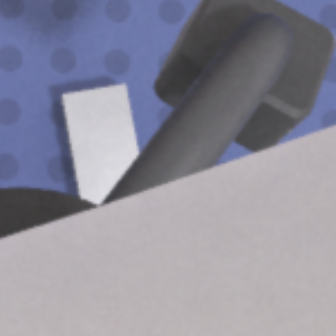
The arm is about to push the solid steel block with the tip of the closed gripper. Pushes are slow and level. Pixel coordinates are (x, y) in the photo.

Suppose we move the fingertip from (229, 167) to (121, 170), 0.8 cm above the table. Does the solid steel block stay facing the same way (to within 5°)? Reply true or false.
false
